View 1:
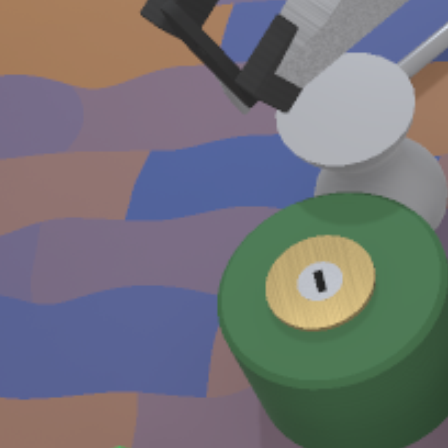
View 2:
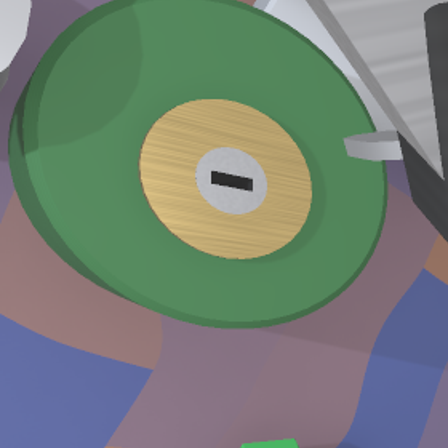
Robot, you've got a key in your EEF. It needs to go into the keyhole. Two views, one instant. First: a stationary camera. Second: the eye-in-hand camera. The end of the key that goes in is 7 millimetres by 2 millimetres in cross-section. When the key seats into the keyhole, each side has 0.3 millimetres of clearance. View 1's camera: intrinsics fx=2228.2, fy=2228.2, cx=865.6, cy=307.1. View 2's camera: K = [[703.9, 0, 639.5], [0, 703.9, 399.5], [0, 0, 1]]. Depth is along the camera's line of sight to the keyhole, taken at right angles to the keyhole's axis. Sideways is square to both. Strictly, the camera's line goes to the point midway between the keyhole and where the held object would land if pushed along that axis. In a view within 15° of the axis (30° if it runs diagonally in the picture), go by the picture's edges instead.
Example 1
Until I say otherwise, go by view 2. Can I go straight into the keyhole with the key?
No. Tilt the key's rear end 21.8° to the left and 2.1° toward the top of the picture, pivoting on its tip. Twist it 26.8° clockwise, as seen from its rear end. Move the key 6 mm to the right and 1 mm toward the bottom of the picture. Then guide it straight in.
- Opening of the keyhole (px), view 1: (320, 281)
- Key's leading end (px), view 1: (240, 106)
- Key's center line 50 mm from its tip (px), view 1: (205, 46)
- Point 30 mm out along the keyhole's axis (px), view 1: (292, 222)
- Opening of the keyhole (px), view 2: (232, 181)
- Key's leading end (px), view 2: (351, 145)
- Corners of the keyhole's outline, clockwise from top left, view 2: (211, 170), (253, 178), (252, 191), (210, 183)
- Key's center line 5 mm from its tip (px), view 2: (383, 145)
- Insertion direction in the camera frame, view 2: [-0.69, -0.18, 0.70]
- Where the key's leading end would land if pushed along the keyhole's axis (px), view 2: (196, 174)
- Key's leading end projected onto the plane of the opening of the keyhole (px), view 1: (315, 263)
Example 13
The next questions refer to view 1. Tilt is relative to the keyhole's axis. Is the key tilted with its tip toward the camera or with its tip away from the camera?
It's tilted 21.9° with its tip away from the camera.
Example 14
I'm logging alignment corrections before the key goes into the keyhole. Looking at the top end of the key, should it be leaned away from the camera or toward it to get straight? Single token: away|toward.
away
